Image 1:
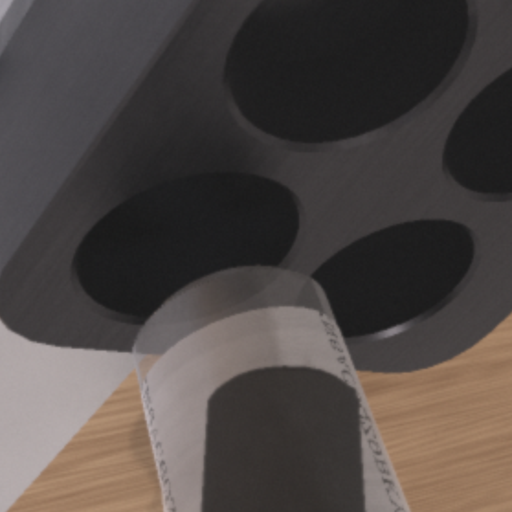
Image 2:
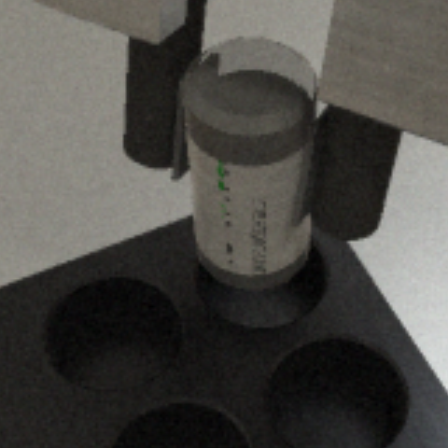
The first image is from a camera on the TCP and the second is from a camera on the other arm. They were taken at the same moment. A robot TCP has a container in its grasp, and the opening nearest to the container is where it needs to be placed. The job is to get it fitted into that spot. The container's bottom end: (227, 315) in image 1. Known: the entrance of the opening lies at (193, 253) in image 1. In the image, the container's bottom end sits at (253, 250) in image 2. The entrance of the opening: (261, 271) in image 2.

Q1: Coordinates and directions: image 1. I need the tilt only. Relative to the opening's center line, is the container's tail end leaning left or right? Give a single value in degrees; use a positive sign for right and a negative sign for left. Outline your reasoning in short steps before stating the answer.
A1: Leading end at (227, 315)
10 mm back along its center line: (252, 397)
If it were straight, that would be at (253, 397)
The difference has a component of 0.1 px left
At about 10.19 px/mm, that's 0.1 / 10.19 = 0.0 mm
Its tail end leans asin(0.0 / 10) = 0° that way
Answer: 0

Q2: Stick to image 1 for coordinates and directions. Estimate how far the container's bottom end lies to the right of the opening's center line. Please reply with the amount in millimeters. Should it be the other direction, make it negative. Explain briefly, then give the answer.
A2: Leading end at (227, 315), opening at (193, 253)
Gap along the axis ≈ 8.3 mm
Pushed straight in, it lands at (209, 254)
Its miss has a component of 14.6 px right
Scale that way ≈ 9.13 px/mm
Offset = 14.6 / 9.13 = 1.6 mm
Answer: 1.6

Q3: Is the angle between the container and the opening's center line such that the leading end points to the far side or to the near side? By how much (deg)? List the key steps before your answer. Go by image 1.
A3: If it were straight, the container would be seen about 58° from end-on
It's seen about 58° from end-on
Its tail end leans 58 - 58 = 0°
Answer: 0°

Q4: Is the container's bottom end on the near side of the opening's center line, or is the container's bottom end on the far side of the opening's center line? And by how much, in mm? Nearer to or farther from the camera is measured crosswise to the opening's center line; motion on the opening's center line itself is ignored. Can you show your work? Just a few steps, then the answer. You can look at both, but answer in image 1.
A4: Image 1: leading end at (227, 315), opening at (193, 253)
Image 2: leading end at (253, 250), opening at (261, 271)
Let g be the gap along the axis, d the offset away from image 1's camera, and s the offset to the right in image 1
s ≈ 1.6 mm
In image 1 it looks 7.4 mm out along the axis: 0.81 g + 0.58 d - 0.01 s = 7.4
In image 2 it looks -1.6 mm across the axis (right is positive): -0.92 d - 0.38 s = -1.6
Solving: g = 8.4 mm, d = 1.1 mm
Answer: 1.1 mm to the far side
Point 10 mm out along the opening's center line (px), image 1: (215, 328)
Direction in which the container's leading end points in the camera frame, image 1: [-0.35, -0.68, 0.65]
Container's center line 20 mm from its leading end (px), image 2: (252, 180)
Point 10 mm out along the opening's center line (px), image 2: (261, 240)
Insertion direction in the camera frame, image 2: [-0.01, 0.55, 0.83]
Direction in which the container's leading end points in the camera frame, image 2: [-0.01, 0.55, 0.83]
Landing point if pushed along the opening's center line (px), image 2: (253, 275)

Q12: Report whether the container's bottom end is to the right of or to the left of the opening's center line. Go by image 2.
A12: Left

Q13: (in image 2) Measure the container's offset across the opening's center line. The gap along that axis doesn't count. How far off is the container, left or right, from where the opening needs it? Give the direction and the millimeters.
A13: 1.6 mm left
